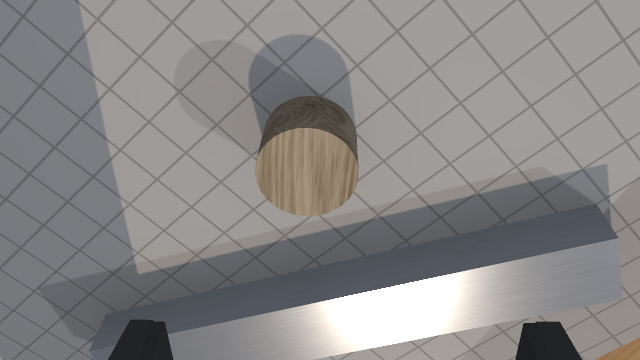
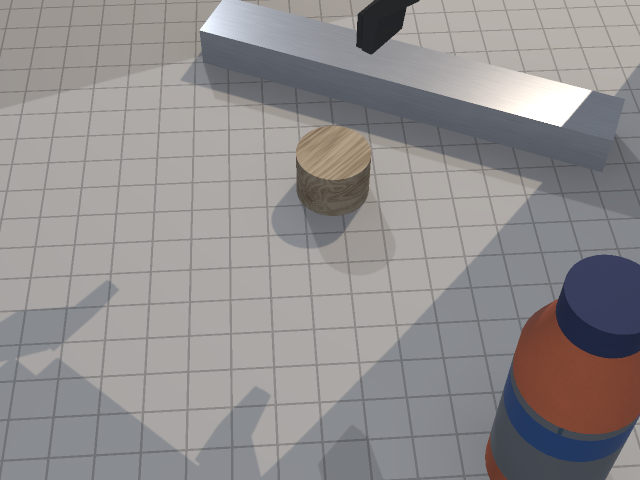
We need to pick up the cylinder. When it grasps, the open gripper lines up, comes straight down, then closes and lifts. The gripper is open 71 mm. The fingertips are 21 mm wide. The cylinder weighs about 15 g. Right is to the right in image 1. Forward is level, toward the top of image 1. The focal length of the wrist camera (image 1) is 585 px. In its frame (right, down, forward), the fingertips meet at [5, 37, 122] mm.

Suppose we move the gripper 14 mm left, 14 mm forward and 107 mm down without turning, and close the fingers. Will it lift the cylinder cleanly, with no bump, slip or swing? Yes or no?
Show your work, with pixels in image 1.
Open fingertips: [200, 90] and [402, 88]
Their height above the table: 6 mm
Way in: clear.
The fingers overlap it by 20 mm from their tips.
They only catch its edge, so the first finger pushes it aside.
Answer: No
